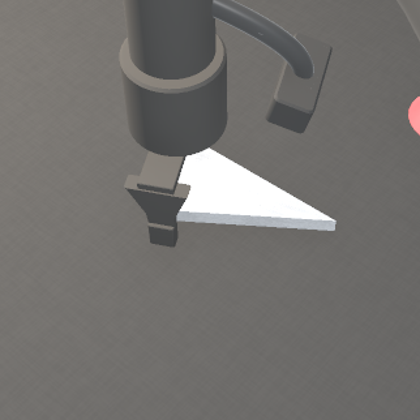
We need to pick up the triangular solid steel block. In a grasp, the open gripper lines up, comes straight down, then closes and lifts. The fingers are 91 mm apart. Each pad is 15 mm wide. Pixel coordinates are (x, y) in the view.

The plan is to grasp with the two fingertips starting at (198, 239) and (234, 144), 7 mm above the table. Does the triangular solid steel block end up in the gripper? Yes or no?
Yes
